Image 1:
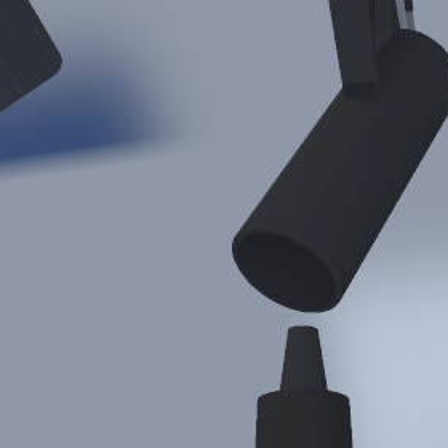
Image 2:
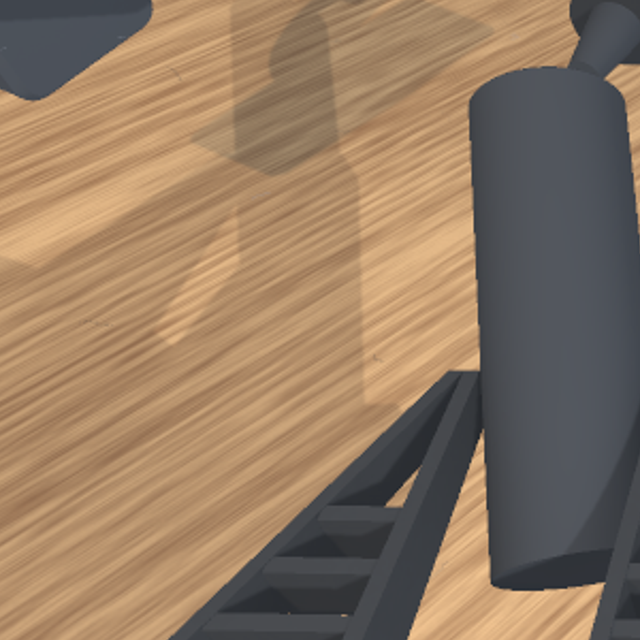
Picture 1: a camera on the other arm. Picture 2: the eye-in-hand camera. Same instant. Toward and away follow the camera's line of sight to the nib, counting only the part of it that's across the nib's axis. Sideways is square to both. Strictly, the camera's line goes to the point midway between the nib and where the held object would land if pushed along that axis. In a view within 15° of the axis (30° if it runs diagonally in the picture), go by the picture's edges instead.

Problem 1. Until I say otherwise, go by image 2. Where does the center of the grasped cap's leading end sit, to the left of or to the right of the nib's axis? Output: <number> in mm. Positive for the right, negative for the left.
-1.2

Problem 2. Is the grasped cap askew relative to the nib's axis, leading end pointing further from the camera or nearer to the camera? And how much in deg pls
Nearer, 4°

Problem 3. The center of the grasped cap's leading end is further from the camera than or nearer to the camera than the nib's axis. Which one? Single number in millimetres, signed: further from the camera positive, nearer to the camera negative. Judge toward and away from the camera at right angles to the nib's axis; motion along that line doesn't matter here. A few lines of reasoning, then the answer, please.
Image 2: leading end at (548, 106), nib at (583, 75)
Image 1: leading end at (286, 272), nib at (303, 330)
Let g be the gap along the axis, d the offset away from image 2's camera, and s the offset to the right in image 2
s ≈ -1.2 mm
In image 2 it looks 4.9 mm out along the axis: 0.72 g + 0.69 d = 4.9
In image 1 it looks -2.1 mm across the axis (right is positive): 0.66 d + 0.75 s = -2.1
Solving: g = 8.5 mm, d = -1.8 mm
=> -1.8

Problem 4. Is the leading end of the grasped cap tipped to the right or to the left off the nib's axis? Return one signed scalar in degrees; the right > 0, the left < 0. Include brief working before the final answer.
Leading end at (548, 106)
50 mm back along its center line: (583, 565)
If it were straight, that would be at (285, 492)
The difference has a component of 298.9 px to the right
At about 11.89 px/mm, that's 298.9 / 11.89 = 25.1 mm
Its tail end leans asin(25.1 / 50) = 30° that way, so its leading end points to the left
=> -30
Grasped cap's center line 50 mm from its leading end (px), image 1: (414, 74)
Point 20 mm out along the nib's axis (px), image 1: (301, 196)
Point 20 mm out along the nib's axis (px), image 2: (505, 191)
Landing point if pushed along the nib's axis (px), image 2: (580, 59)
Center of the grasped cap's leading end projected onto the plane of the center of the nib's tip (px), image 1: (287, 331)
